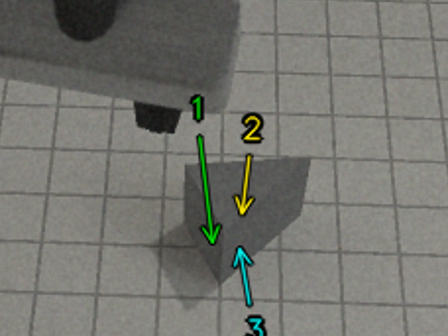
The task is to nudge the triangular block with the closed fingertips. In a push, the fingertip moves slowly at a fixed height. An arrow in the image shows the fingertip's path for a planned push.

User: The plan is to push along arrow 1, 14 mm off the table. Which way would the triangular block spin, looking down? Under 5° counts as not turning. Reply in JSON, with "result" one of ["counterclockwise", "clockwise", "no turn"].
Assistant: {"result": "counterclockwise"}
